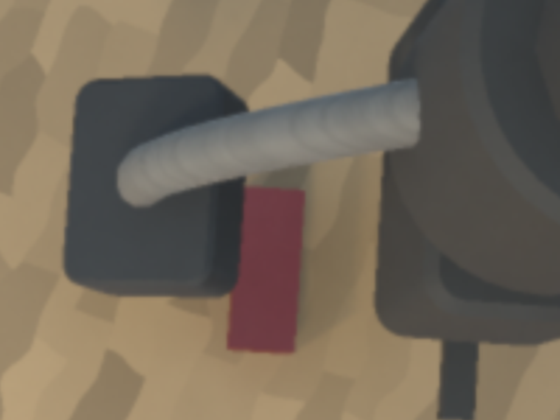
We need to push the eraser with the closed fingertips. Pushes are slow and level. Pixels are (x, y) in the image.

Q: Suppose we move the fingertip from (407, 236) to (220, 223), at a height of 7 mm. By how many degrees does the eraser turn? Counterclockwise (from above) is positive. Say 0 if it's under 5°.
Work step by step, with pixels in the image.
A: In the image, it goes mostly left.
The center of mass is at (265, 270).
The push's line passes above the center of mass.
Pushing left, above the center of mass, turns it counterclockwise.
Answer: 52
